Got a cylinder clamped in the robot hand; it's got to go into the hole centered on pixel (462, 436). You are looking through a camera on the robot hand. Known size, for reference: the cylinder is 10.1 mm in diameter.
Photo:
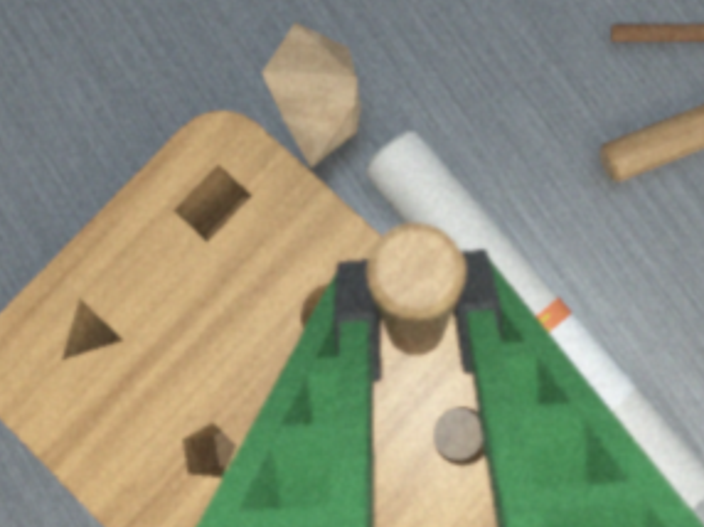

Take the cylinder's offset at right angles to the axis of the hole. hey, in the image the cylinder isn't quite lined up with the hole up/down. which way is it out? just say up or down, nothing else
up

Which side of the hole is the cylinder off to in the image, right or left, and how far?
Left, 8.8 mm
